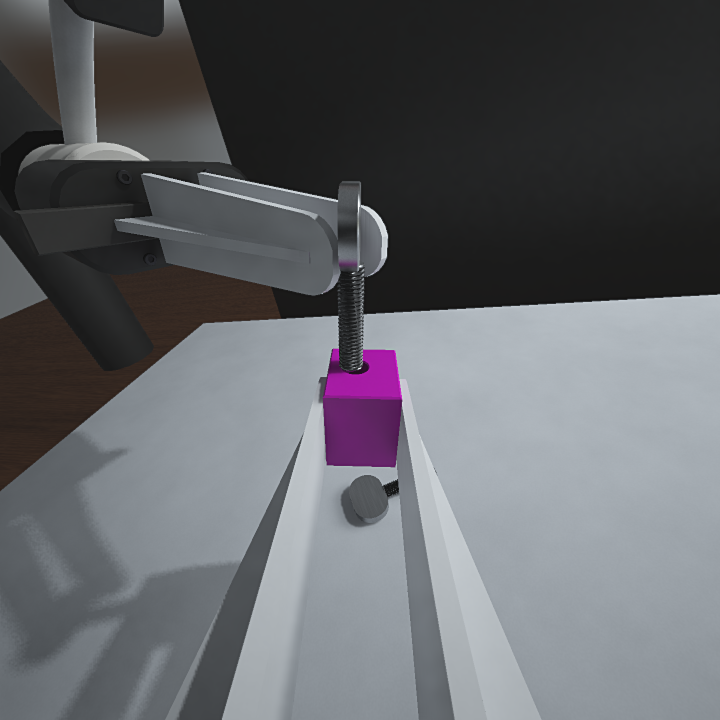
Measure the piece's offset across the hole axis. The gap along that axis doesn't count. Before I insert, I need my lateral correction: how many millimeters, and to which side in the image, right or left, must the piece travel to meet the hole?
1 mm, right
